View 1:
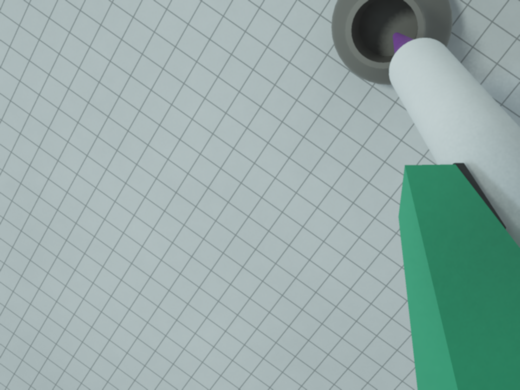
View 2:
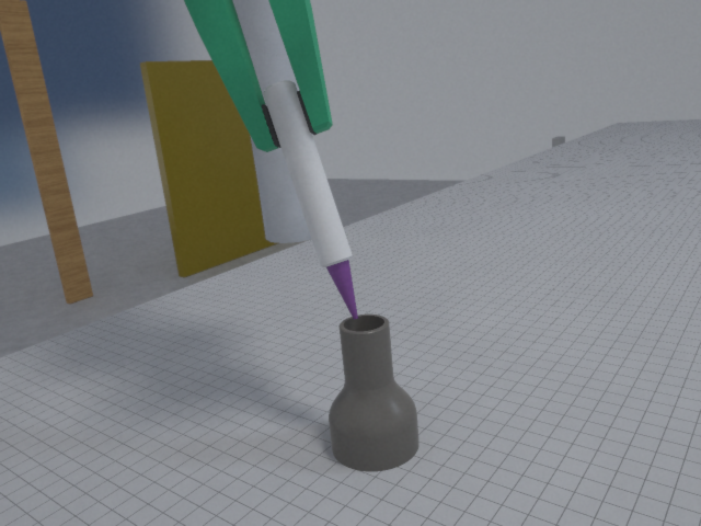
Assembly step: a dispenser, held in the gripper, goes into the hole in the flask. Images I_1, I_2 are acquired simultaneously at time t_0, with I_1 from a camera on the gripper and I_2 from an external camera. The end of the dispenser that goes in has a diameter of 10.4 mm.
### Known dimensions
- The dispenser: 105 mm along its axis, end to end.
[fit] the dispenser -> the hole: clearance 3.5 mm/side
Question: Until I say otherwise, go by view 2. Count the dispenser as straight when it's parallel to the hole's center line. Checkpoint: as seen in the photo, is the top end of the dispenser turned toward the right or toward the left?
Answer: left

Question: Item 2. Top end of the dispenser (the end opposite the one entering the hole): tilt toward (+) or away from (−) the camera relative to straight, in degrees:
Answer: -15°

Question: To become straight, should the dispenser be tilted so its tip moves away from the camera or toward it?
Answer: It should be tilted so its tip moves away from the camera.

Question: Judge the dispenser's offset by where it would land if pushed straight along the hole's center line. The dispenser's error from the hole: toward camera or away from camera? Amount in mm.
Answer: Away from camera, 2.0 mm.

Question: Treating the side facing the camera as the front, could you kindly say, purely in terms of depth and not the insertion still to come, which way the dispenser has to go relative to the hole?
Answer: Toward the front

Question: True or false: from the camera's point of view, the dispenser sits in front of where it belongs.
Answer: False

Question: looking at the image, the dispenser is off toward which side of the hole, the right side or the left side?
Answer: the left side
